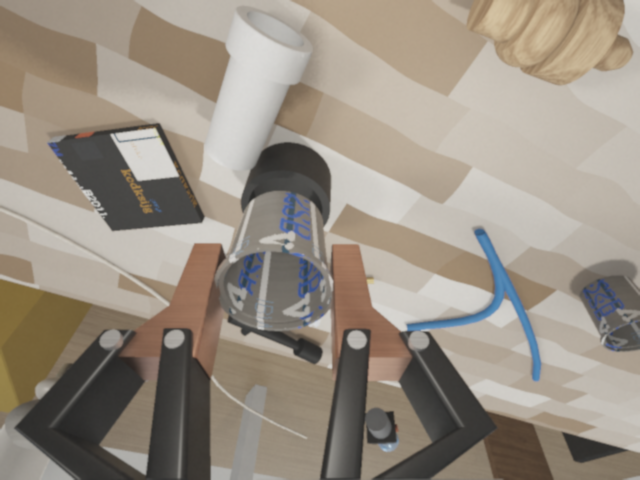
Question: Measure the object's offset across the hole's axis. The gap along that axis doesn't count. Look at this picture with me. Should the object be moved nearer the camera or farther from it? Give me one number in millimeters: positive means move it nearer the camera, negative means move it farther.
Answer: -15.9 mm
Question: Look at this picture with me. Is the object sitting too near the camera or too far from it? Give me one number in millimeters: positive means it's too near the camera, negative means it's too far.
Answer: +15.9 mm
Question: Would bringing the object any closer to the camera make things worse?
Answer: Yes
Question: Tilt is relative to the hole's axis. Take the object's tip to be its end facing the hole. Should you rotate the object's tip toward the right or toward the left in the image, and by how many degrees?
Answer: Toward the right, 2°
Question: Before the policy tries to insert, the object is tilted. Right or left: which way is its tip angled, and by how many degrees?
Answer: Left, 2 degrees
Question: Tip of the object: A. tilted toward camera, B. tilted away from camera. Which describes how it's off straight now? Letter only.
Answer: B
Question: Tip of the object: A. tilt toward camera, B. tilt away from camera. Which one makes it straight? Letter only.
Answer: A
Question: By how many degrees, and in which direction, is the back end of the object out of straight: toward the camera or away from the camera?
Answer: 4°, toward the camera
